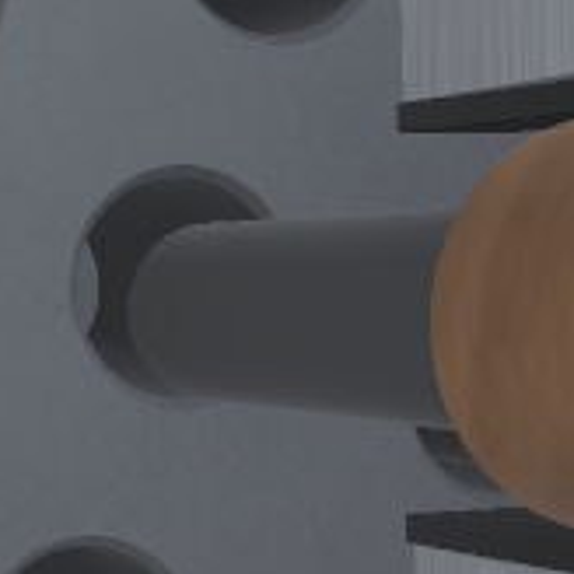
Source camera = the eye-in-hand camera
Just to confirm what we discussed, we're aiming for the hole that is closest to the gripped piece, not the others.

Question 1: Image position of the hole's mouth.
[184, 287]
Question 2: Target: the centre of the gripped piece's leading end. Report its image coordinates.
[200, 311]
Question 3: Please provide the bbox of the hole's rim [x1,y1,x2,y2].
[81, 176, 284, 397]
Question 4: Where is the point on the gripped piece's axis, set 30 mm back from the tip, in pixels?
[529, 321]
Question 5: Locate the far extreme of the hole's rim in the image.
[285, 288]
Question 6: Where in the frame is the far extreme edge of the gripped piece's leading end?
[261, 311]
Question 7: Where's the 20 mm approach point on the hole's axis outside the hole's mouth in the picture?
[373, 286]
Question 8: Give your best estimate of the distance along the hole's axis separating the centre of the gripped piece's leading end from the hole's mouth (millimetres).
2.9 mm
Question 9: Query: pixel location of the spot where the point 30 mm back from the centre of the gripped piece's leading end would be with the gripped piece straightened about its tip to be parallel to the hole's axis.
[531, 319]
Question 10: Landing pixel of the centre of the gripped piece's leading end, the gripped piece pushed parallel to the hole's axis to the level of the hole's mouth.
[176, 310]
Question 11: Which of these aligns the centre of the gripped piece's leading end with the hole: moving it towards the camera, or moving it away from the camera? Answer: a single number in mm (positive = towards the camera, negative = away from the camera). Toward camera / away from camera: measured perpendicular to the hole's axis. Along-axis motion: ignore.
-0.5
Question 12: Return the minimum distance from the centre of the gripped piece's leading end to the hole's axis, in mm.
1.5 mm
